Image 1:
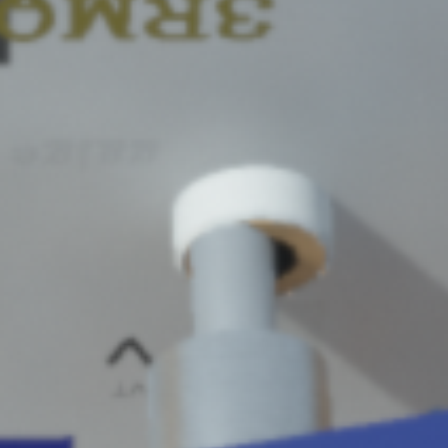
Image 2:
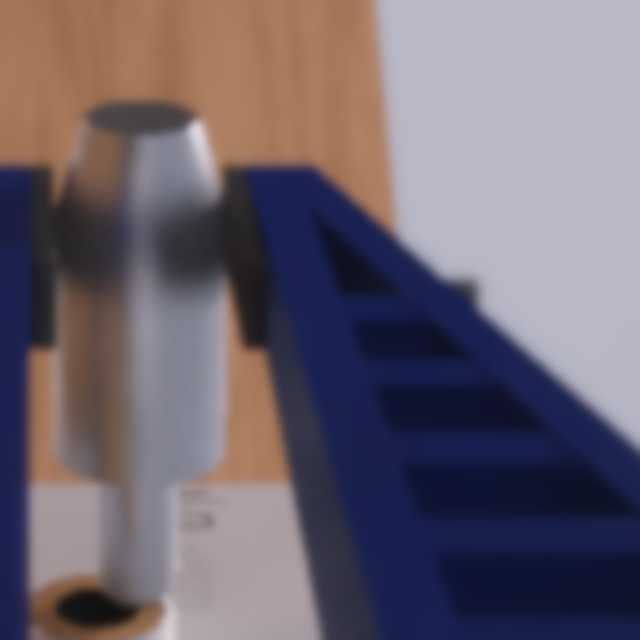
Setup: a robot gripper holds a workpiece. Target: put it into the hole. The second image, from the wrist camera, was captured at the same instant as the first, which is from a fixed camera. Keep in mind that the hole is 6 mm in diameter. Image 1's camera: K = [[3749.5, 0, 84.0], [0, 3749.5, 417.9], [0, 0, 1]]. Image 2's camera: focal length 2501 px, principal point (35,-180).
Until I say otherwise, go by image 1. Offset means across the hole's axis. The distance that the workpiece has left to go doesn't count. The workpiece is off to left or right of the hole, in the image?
Left
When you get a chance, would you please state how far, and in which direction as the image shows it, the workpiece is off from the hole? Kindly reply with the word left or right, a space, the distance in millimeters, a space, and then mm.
left 1.5 mm
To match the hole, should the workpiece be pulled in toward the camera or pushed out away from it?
Pushed out
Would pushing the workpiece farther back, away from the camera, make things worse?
No
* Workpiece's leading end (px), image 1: (230,238)
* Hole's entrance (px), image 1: (254,259)
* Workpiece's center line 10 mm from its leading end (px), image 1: (237,364)
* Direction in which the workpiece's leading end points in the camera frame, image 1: [-0.02, -0.86, 0.52]
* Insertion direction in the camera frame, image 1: [-0.02, -0.86, 0.52]
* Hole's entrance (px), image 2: (96,608)
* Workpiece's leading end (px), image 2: (137,593)
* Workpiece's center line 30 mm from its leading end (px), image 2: (140,189)
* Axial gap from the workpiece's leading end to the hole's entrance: 0.1 mm
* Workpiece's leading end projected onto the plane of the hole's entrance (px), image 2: (137,595)
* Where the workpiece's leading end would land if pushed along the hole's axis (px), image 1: (230,236)
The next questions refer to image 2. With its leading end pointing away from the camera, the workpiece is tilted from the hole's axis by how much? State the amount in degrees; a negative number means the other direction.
0
